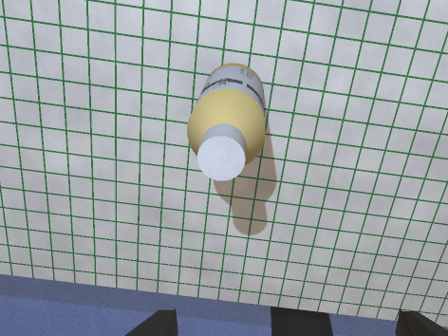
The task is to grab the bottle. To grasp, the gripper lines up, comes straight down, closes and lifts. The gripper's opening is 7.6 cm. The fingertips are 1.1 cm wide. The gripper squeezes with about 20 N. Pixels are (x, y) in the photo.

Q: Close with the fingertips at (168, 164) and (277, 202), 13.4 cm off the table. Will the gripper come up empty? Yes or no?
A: Yes
